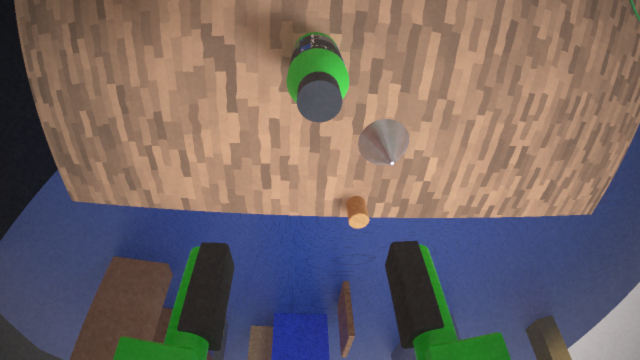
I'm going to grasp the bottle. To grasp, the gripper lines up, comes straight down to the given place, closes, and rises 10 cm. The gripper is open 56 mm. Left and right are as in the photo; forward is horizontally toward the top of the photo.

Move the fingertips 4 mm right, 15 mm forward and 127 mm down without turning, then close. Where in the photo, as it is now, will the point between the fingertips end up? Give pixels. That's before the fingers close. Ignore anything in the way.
[314, 88]

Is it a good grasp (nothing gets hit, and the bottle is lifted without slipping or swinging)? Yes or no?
Yes
